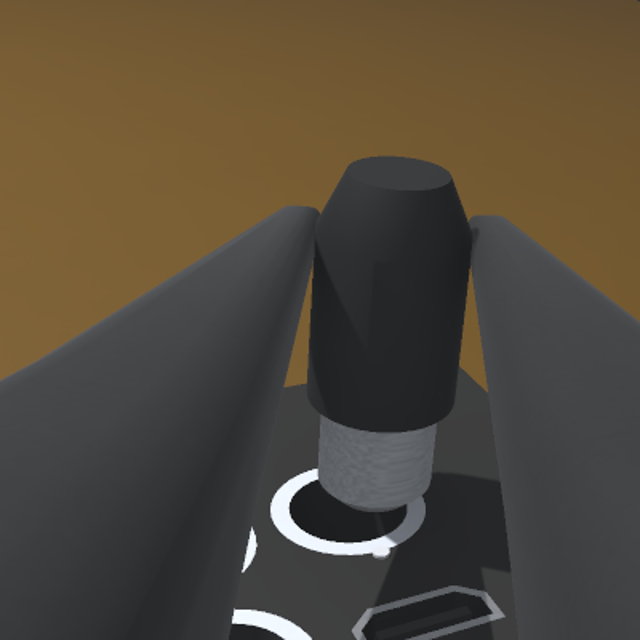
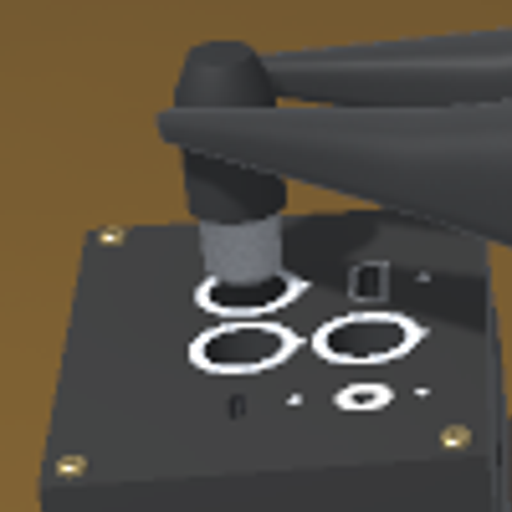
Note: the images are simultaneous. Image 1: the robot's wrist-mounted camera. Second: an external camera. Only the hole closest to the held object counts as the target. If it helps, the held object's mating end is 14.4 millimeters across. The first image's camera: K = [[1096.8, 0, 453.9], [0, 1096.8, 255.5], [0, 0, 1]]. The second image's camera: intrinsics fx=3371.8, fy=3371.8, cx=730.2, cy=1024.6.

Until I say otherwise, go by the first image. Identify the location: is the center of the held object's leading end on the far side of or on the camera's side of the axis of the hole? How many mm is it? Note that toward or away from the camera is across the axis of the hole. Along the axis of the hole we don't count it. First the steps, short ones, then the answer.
The first image: bottom at [373, 488], hole at [348, 507]
The second image: bottom at [245, 274], hole at [248, 291]
Let g be the gap along the axis, d the offset away from the first image's camera, and s the offset to the right in the first image
s ≈ 3.0 mm
In the first image it looks 2.4 mm out along the axis: 0.82 g + 0.57 d - 0.01 s = 2.4
In the second image it looks -0.2 mm across the axis (right is positive): -0.86 d + 0.5 s = -0.2
Solving: g = 1.6 mm, d = 2.0 mm
=> 2.0 mm to the far side
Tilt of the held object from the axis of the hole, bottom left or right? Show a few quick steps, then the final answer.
Bottom at [373, 488]
30 mm back along its center line: [391, 274]
If it were straight, that would be at [382, 271]
The difference has a component of 8.6 px right
At about 8.53 px/mm, that's 8.6 / 8.53 = 1.0 mm
Its back end leans asin(1.0 / 30) = 2° that way, so its bottom points left
=> Left
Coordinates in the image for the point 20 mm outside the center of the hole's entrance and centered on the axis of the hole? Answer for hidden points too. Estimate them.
[353, 366]
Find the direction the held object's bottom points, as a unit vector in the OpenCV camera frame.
[-0.10, 0.92, 0.38]
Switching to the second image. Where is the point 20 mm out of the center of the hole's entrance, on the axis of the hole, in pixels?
[233, 190]
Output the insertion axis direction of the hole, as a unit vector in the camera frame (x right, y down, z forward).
[0.05, 0.78, 0.63]
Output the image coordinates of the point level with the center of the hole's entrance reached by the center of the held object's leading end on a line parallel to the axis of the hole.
[246, 282]
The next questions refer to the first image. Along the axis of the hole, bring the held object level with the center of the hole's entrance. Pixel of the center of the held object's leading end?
[372, 498]
